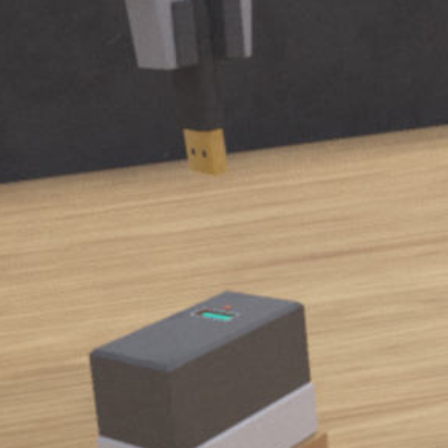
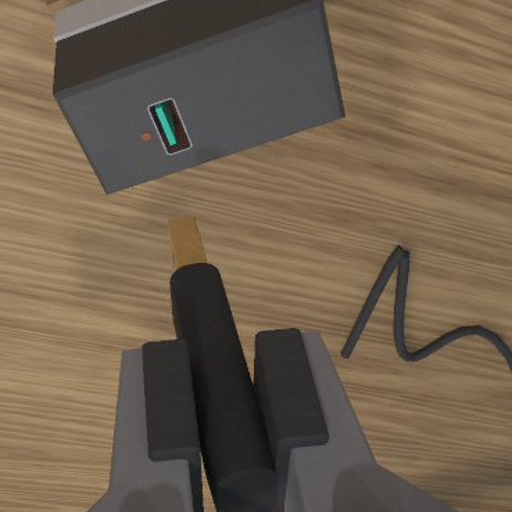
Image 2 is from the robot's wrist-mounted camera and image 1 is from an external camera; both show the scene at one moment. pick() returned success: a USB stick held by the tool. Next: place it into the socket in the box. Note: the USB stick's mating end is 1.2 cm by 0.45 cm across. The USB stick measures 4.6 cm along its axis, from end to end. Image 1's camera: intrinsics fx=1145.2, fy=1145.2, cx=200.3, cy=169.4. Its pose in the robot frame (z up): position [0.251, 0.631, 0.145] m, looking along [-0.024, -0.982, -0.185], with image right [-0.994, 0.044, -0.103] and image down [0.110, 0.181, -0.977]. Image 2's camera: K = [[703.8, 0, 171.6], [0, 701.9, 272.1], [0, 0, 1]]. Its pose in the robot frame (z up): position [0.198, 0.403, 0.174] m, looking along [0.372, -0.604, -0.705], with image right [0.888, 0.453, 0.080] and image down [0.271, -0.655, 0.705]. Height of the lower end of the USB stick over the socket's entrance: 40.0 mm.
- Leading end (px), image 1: [209, 171]
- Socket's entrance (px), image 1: [214, 314]
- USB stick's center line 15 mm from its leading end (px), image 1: [200, 116]
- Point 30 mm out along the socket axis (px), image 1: [203, 207]
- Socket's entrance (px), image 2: [170, 127]
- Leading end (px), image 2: [182, 244]
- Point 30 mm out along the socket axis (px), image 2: [183, 220]
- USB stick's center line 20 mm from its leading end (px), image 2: [205, 333]
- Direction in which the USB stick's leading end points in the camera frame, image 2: [-0.15, -0.68, 0.72]
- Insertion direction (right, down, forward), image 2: [-0.08, -0.70, 0.70]
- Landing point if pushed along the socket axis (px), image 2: [165, 114]
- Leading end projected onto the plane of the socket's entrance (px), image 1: [224, 316]

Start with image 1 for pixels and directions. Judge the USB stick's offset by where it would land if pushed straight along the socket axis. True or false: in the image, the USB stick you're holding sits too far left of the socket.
False

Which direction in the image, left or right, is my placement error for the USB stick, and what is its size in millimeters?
Right, 2.5 mm

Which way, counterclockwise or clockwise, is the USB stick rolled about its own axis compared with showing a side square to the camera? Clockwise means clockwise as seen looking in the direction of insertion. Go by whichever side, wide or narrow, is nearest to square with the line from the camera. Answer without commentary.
Counterclockwise

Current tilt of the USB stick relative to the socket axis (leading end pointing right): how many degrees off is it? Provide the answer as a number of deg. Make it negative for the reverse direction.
+3

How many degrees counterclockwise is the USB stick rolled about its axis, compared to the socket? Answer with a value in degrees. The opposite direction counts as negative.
-16

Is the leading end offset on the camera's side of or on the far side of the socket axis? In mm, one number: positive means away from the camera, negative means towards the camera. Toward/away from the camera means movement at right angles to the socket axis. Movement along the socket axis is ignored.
-2.4

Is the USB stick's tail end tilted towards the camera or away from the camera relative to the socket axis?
Towards

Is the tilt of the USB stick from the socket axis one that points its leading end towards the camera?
No

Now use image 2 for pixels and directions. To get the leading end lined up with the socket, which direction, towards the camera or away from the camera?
Away

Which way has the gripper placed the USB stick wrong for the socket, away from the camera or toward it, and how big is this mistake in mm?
Toward the camera, 3.4 mm.

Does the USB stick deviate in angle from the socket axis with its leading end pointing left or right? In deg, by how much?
4 degrees left

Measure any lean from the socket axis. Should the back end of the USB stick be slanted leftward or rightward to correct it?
It should be slanted leftward.
